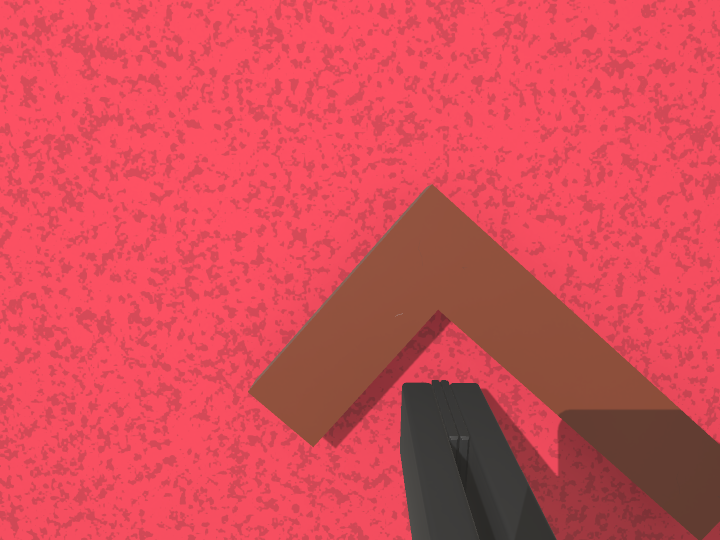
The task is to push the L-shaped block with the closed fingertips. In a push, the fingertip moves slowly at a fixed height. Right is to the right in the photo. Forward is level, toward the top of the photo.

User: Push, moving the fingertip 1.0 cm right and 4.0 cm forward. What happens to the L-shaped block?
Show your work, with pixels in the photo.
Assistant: The push goes from (437, 415) to (480, 259).
In the photo, it goes mostly up.
The center of mass is at (498, 358).
The push's line passes left of the center of mass.
Pushing up, left of the center of mass, turns it clockwise.
Answer: It slides, and turns clockwise by about 20° (seen from above).
